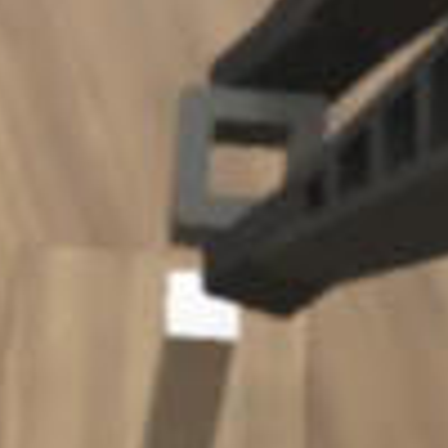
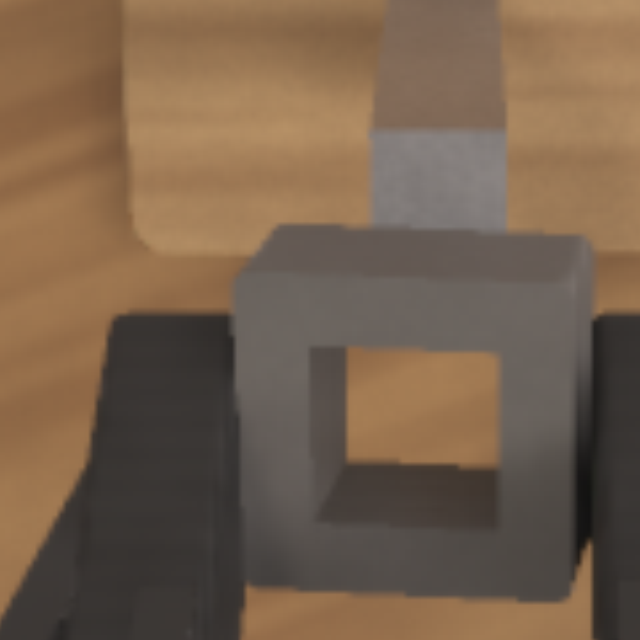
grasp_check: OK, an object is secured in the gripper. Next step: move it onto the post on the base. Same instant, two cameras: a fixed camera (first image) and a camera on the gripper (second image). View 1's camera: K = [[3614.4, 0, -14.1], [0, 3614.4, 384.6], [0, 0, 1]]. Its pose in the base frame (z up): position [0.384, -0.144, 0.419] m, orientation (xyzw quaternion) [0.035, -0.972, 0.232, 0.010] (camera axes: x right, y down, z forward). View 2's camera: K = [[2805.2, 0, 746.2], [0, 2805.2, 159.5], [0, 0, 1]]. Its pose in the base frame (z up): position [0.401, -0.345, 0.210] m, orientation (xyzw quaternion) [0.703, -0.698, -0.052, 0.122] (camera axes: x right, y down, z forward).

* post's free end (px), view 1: [203, 305]
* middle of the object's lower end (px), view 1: [242, 184]
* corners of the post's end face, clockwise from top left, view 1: [170, 272], [238, 277], [236, 338], [167, 333]
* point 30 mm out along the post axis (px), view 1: [227, 175]
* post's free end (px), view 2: [438, 197]
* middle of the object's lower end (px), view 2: [434, 380]
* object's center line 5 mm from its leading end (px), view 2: [415, 416]
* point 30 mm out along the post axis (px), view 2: [433, 357]
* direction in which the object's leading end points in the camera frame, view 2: [0.07, -0.27, 0.96]
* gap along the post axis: 28 mm
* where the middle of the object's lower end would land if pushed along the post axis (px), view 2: [439, 227]
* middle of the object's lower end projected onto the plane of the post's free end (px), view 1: [218, 306]
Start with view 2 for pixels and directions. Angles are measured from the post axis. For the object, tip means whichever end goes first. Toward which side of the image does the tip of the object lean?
Right
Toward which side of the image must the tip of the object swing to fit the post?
Left
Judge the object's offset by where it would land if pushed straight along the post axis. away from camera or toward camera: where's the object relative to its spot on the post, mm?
away from camera, 2 mm
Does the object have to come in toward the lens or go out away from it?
in
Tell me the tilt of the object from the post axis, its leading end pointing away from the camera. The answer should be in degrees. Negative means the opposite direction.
-2
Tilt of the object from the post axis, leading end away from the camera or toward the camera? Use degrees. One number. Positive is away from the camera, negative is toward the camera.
-2
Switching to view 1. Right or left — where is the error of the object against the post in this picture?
Right
